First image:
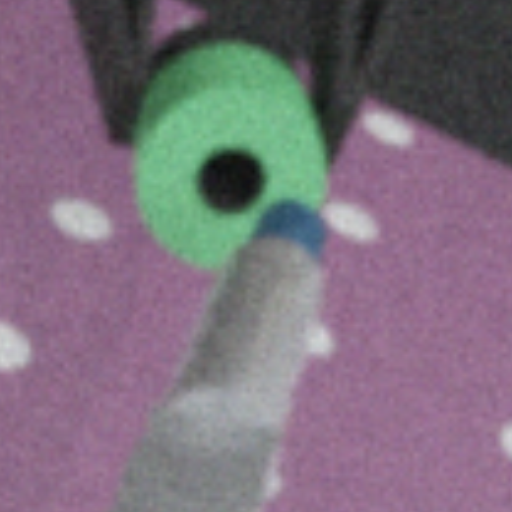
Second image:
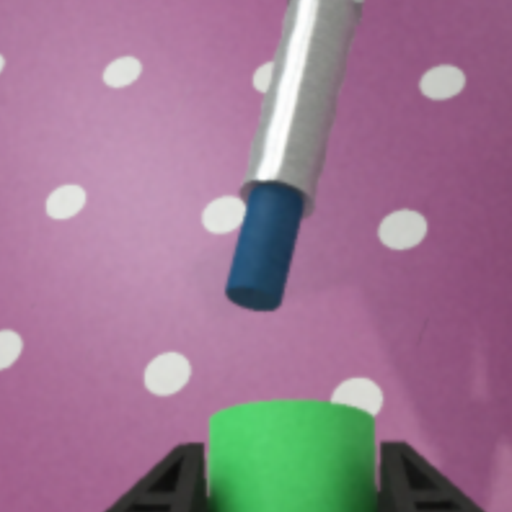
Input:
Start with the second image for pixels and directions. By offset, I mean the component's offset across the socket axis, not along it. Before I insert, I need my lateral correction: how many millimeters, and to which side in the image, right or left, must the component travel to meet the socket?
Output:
4.3 mm, right

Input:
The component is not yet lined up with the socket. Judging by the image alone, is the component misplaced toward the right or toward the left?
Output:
Toward the left

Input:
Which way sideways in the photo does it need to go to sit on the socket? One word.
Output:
right

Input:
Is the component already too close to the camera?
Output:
Yes

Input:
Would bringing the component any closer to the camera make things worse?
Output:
Yes

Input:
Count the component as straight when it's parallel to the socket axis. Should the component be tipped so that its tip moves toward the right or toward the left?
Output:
Its tip should move toward the right.

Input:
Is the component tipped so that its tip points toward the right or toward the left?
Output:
Its tip points toward the left.
